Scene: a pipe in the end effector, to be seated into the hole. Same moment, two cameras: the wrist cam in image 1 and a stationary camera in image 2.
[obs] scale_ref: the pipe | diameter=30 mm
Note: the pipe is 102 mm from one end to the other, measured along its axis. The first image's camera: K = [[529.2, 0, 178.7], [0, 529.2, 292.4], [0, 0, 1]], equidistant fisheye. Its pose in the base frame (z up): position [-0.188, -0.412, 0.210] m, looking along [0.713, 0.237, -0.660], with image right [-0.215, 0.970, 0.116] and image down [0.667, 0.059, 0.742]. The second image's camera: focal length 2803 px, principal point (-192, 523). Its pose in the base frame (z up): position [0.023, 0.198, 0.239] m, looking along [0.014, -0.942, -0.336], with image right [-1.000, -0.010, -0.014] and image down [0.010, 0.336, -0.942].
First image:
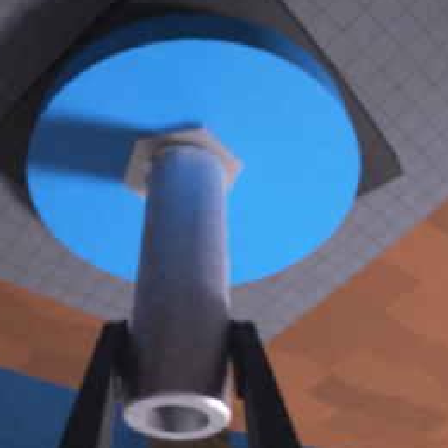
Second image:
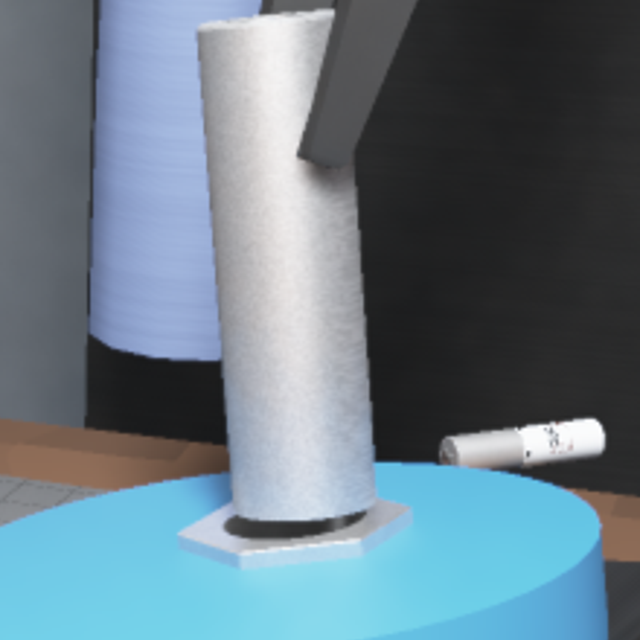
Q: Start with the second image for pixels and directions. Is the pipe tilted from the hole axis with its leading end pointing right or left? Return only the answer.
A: Left
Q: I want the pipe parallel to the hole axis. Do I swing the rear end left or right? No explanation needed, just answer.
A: Left
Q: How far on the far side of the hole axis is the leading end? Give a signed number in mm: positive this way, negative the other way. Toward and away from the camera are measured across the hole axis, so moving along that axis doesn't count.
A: -1.4
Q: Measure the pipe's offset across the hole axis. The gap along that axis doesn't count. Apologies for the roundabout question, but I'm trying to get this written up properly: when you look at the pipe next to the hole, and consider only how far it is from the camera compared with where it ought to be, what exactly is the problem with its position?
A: It's too close to the camera
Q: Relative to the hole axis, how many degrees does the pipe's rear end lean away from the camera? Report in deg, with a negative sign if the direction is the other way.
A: 3
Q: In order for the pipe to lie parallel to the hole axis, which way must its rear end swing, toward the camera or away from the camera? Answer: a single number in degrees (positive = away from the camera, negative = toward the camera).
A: -3
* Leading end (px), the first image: (187, 176)
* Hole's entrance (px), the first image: (181, 175)
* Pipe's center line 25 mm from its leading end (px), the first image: (185, 220)
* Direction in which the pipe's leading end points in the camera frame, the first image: [0.04, -0.79, 0.62]
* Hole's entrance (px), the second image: (293, 519)
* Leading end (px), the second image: (304, 505)
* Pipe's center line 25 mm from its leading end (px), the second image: (296, 388)
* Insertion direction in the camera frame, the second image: [0.15, 0.96, 0.24]
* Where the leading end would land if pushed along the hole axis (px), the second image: (306, 519)
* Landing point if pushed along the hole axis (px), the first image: (187, 171)
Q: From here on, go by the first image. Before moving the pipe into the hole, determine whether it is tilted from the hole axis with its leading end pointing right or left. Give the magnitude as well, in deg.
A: Right, 2°
